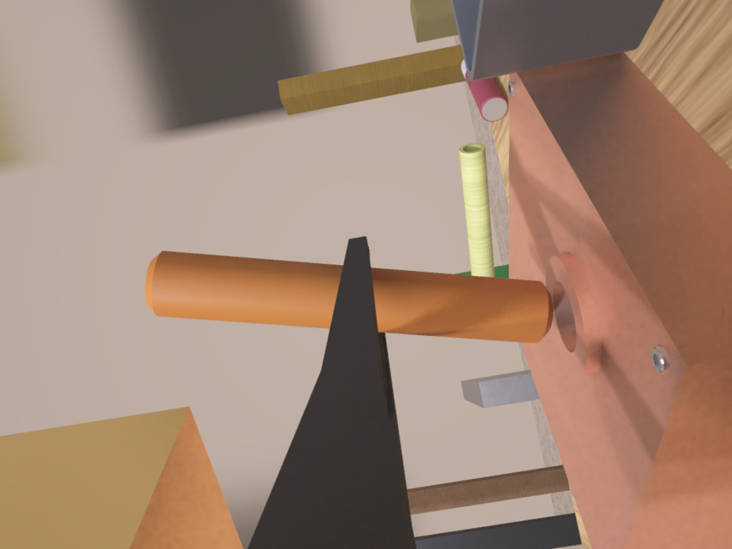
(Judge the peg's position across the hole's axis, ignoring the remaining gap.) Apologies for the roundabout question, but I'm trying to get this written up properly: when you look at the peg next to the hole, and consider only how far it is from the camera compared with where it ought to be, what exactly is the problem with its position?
It's too far from the camera
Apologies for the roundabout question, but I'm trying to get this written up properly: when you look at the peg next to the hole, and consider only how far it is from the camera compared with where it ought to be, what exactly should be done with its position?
Move it closer to the camera
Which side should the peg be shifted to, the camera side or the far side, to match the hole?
The camera side, 3 mm.
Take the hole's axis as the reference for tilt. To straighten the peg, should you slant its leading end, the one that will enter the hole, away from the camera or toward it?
toward
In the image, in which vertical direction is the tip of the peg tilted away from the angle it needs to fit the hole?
Down
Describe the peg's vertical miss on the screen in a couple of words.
Too far up
